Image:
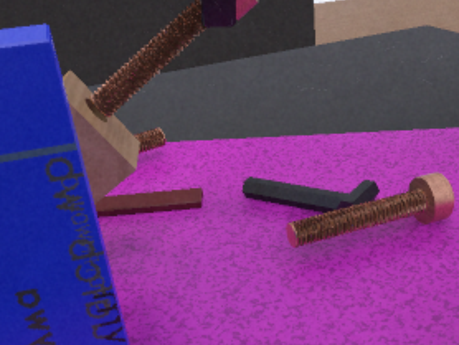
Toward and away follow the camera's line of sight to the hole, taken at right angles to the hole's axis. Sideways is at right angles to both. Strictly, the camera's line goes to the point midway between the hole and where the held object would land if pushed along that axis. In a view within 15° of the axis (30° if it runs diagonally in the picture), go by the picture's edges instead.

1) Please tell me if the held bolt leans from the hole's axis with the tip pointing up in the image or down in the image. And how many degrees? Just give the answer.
Down, 1°
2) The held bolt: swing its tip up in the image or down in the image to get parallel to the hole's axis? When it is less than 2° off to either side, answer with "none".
none
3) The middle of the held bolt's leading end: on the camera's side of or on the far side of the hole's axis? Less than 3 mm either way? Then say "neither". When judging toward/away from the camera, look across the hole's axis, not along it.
neither
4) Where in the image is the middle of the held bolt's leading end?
(100, 106)
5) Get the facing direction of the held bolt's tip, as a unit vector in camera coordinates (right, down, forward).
[-0.78, 0.58, 0.25]
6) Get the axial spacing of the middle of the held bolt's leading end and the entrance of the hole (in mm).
2 mm
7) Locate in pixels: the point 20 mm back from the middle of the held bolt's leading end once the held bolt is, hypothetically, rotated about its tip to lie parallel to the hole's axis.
(141, 70)
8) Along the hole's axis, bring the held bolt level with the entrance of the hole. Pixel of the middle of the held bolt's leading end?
(96, 110)
